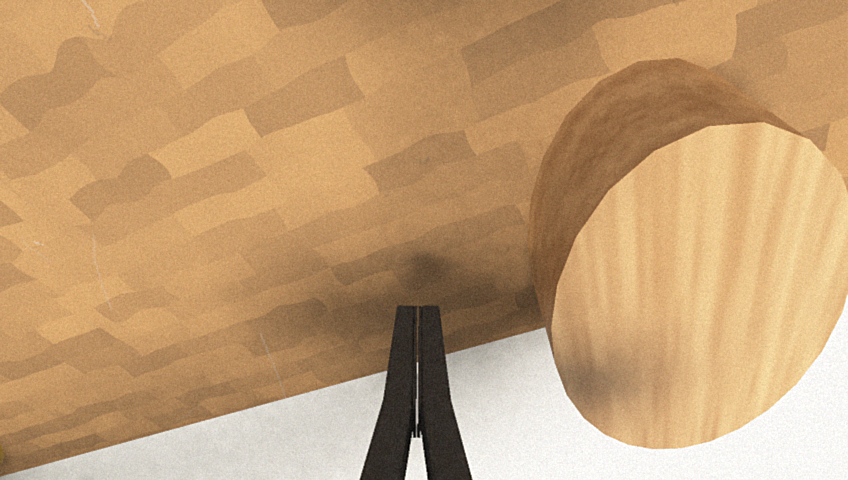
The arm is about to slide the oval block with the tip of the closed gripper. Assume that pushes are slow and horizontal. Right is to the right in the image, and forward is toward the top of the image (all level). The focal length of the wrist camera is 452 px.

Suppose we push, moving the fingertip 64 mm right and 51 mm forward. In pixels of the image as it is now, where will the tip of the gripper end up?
(712, 169)

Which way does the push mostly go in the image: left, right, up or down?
right

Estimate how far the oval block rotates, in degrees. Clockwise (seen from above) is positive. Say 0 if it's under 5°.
31

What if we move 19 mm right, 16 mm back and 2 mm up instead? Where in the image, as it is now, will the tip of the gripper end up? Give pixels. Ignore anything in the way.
(481, 362)

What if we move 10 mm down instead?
(418, 297)

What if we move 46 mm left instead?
(257, 324)

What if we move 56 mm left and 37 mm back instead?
(252, 394)

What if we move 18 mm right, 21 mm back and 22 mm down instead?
(468, 313)

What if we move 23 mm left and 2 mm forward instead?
(336, 320)

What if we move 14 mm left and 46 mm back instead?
(380, 409)
